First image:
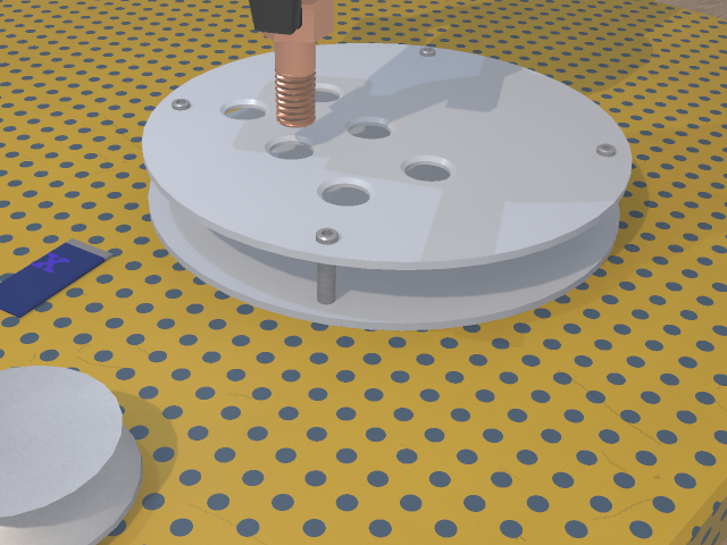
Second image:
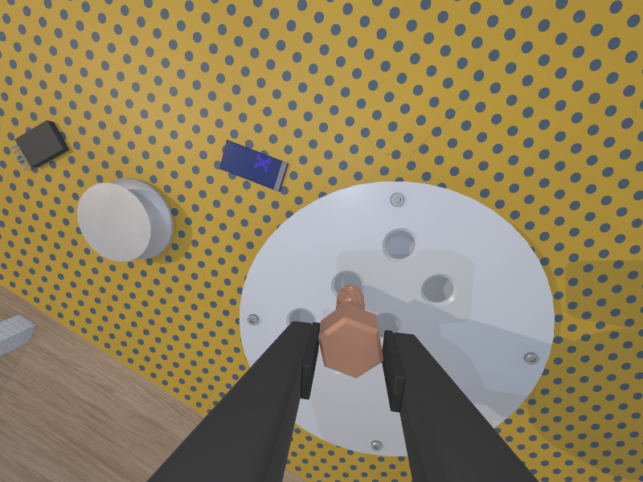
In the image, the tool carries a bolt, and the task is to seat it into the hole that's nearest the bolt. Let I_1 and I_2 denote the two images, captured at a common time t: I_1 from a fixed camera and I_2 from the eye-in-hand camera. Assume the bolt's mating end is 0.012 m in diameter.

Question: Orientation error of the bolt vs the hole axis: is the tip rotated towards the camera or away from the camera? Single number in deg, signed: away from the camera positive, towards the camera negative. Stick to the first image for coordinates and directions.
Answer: 0.0
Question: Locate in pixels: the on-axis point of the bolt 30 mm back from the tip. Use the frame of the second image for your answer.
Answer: [350, 336]
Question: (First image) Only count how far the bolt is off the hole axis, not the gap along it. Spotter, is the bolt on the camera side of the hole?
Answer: No
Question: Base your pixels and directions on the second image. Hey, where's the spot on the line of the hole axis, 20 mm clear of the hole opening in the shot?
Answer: [347, 306]
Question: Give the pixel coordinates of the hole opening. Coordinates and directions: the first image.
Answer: [291, 147]
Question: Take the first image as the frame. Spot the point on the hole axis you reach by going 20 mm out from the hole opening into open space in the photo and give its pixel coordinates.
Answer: [290, 84]
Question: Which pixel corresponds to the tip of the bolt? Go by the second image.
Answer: [350, 296]
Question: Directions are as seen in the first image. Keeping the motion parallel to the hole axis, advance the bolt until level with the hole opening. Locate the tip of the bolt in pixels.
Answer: [296, 145]
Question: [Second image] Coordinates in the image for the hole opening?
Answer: [348, 286]
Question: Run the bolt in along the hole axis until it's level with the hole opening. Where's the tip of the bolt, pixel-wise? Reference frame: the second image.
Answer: [350, 288]
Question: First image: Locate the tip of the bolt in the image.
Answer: [295, 119]
